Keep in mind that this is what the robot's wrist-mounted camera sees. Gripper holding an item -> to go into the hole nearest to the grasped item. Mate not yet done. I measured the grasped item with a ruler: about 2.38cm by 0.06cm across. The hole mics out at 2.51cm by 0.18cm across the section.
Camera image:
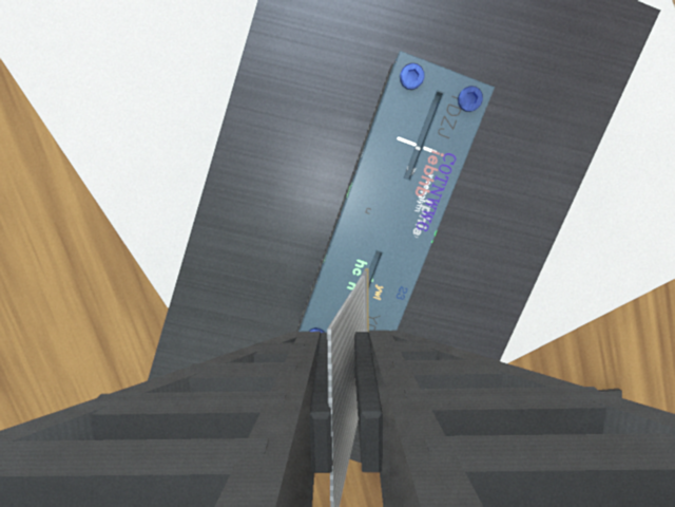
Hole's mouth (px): [365, 290]
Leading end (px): [367, 320]
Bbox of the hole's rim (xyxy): [348, 251, 382, 328]
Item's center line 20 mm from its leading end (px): [357, 351]
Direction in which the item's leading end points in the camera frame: [0.17, -0.11, 0.98]
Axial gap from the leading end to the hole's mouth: 29.3 mm
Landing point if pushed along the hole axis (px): [359, 286]
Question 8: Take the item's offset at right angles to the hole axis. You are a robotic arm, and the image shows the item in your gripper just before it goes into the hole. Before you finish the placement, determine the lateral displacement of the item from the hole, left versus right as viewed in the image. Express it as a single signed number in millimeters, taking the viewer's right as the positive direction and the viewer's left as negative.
-1.2 mm
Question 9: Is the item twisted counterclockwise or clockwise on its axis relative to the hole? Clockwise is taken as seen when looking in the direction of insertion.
Counterclockwise
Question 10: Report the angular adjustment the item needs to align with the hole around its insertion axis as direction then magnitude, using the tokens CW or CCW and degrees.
CW 21
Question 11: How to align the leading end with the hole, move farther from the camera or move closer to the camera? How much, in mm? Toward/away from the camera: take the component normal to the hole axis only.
1.6 mm farther
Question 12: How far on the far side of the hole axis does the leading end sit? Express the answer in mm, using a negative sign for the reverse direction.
-1.6
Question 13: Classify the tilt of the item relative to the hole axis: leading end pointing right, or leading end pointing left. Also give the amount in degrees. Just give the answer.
8° right
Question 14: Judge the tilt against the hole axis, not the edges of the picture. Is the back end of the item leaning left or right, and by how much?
Left, 8°
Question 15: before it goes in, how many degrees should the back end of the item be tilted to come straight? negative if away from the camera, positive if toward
-6°
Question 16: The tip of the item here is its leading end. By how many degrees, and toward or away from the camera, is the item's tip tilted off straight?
6 degrees, away from the camera.
